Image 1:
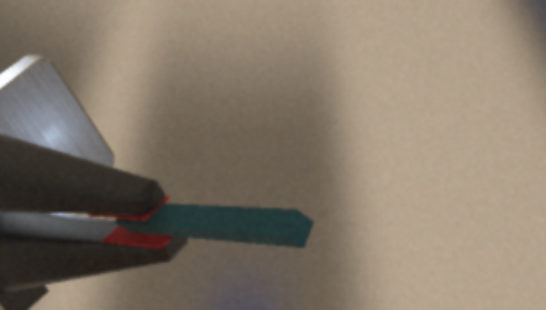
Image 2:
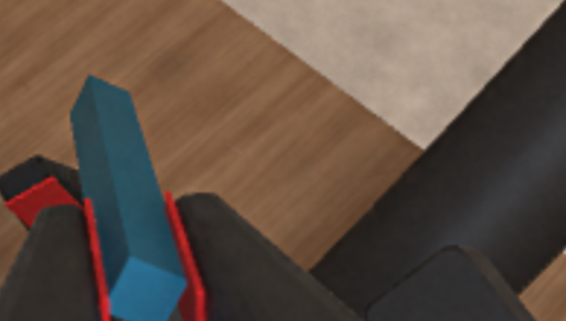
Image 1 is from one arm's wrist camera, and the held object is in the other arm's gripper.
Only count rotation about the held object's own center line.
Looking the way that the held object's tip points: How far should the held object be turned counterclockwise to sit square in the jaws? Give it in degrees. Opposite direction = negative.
29
